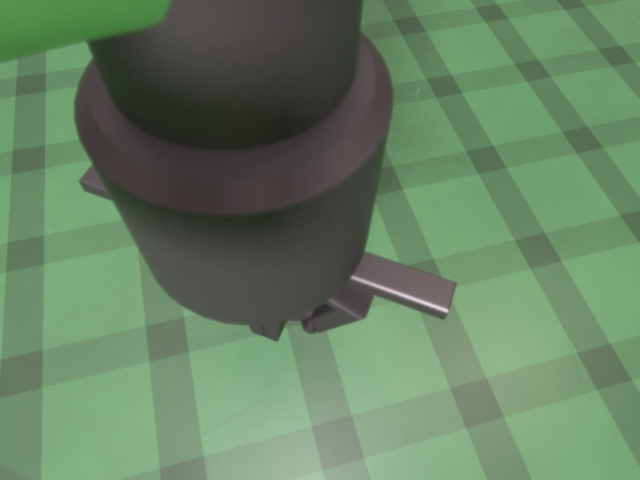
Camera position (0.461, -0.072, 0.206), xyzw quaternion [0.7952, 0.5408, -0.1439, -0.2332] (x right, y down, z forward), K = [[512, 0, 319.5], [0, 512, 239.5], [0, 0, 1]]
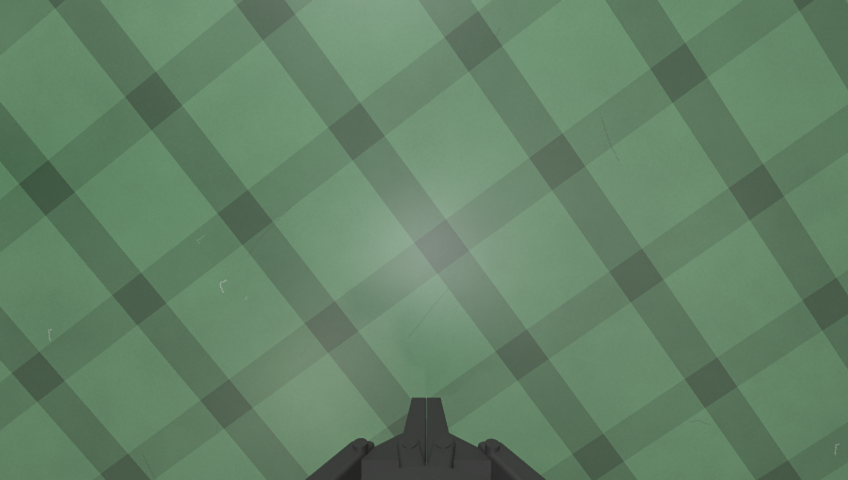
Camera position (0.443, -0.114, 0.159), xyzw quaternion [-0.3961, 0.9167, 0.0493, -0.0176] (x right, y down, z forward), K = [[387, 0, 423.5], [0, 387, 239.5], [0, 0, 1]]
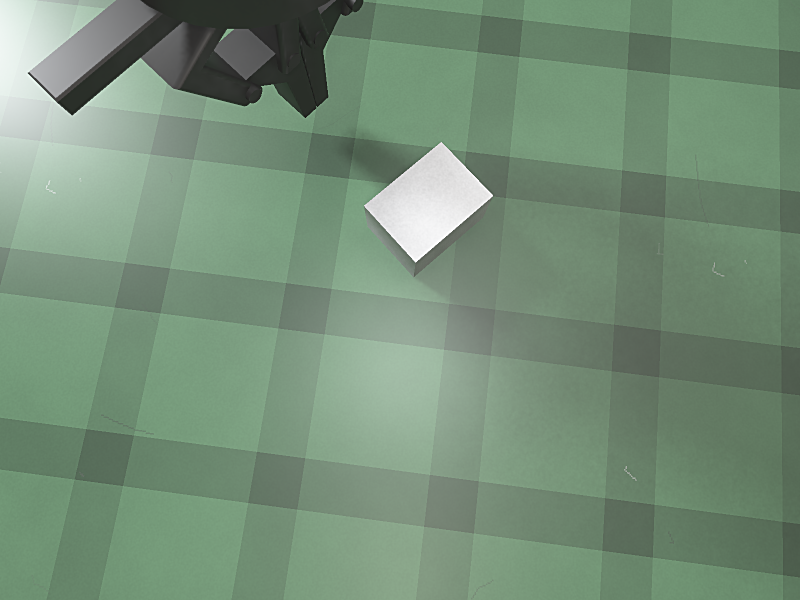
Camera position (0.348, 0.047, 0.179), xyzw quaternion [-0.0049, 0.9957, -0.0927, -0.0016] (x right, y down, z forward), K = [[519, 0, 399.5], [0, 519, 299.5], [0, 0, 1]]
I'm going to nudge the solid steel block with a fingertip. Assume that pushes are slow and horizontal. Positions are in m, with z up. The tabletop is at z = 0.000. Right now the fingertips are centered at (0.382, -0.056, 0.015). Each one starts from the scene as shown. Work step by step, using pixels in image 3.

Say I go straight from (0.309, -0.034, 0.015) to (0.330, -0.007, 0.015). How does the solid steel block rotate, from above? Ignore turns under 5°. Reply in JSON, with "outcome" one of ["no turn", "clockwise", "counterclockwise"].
Center of mass: (426, 212)
Path: (513, 156) to (452, 231)
Looking along the push, its line passes 0.012 m left of the center of mass.
Pushing on the left turns it clockwise.
Answer: {"outcome": "clockwise"}

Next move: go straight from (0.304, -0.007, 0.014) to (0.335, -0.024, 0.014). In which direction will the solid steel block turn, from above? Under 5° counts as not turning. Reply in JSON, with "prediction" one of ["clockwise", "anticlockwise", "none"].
Center of mass: (426, 212)
Path: (533, 233) to (437, 185)
Looking along the push, its line passes 0.009 m right of the center of mass.
Pushing on the right turns it counterclockwise.
Answer: {"prediction": "anticlockwise"}

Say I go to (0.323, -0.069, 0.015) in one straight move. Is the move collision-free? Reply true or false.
Path of the gripper's tip: (303, 94) to (472, 64)
Height above the table: 0.015 m to 0.015 m
Nothing is in the way.
Answer: true

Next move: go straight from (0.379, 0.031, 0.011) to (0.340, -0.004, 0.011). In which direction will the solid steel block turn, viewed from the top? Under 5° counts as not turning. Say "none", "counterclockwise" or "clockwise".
Center of mass: (426, 212)
Path: (303, 346) to (423, 243)
Looking along the push, its line passes 0.008 m right of the center of mass.
Pushing on the right turns it counterclockwise.
Answer: counterclockwise

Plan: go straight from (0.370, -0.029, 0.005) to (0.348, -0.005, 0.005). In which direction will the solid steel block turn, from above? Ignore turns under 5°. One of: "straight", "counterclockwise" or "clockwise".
Center of mass: (426, 212)
Path: (338, 179) to (398, 246)
Looking along the push, its line passes 0.014 m right of the center of mass.
Pushing on the right turns it counterclockwise.
Answer: counterclockwise

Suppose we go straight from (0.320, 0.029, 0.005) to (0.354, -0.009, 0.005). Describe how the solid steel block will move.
Center of mass: (426, 212)
Path: (481, 345) to (381, 235)
Looking along the push, its line passes 0.016 m left of the center of mass.
Pushing on the left turns it clockwise.
Answer: It slides, and turns clockwise by about 55° (seen from above).

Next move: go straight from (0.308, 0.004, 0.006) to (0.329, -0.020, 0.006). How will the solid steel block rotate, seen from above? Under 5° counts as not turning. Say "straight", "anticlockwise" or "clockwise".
Center of mass: (426, 212)
Path: (514, 271) to (452, 205)
Looking along the push, its line passes 0.010 m right of the center of mass.
Pushing on the right turns it counterclockwise.
Answer: anticlockwise
